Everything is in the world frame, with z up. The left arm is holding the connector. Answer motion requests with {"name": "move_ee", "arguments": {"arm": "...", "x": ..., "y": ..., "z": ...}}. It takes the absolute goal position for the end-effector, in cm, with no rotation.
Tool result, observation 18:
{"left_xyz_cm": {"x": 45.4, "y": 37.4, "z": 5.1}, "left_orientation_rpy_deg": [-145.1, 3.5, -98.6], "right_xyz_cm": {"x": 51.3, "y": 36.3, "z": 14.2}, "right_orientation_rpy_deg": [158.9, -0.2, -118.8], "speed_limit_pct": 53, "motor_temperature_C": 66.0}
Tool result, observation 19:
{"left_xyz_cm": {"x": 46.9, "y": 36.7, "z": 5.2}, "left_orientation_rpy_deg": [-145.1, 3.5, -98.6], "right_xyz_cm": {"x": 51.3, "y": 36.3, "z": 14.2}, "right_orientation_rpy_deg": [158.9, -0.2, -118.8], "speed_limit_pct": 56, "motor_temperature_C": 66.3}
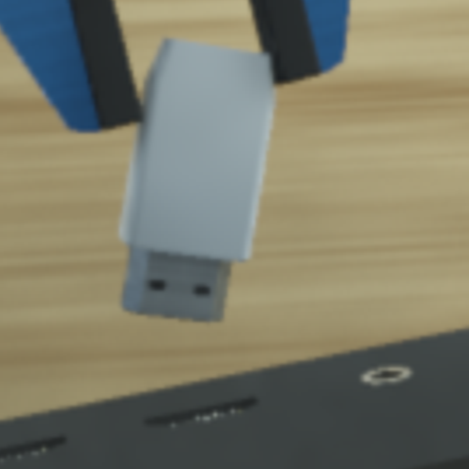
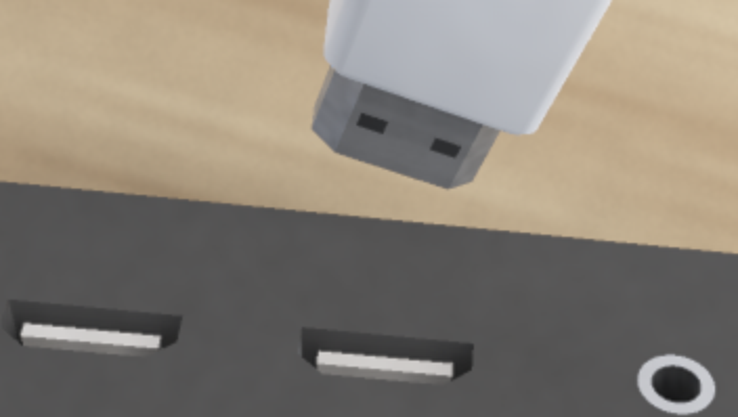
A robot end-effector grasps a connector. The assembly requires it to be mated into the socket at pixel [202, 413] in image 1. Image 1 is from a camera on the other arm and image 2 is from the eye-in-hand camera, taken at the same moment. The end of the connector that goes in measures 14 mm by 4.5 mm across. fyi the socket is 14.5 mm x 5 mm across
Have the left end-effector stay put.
{"name": "move_ee", "arguments": {"arm": "left", "x": 46.9, "y": 36.7, "z": 5.2}}
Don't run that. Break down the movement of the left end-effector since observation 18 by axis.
{"x": 1.5, "y": -0.7, "z": 0.1}
